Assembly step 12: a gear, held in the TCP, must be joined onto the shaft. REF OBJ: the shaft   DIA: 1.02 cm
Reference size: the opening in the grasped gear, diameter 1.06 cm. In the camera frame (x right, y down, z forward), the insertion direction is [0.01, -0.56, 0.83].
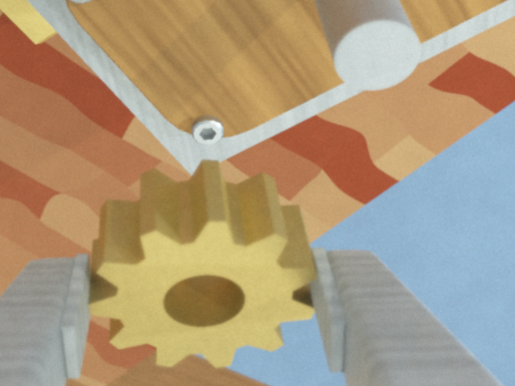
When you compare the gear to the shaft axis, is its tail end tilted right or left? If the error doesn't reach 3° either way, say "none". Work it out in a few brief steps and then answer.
Leading end at [198, 237]
10 mm back along its center line: [203, 298]
If it were straight, that would be at [200, 298]
The difference has a component of 3.0 px right
At about 7.69 px/mm, that's 3.0 / 7.69 = 0.4 mm
Its tail end leans asin(0.4 / 10) = 2° that way, so its leading end points left
Answer: none

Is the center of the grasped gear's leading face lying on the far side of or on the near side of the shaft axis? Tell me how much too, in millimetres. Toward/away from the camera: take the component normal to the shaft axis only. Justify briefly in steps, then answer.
Leading end at [198, 237], shaft at [377, 56]
Gap along the axis ≈ 1.6 mm
Pushed straight on, it lands at [198, 228]
Its miss has a component of 142.2 px to the far side
Scale that way ≈ 5.65 px/mm
Offset = 142.2 / 5.65 = 25.2 mm
Answer: 25.2 mm to the far side
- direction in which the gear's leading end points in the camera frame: [-0.03, -0.55, 0.83]
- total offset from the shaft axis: 36.6 mm
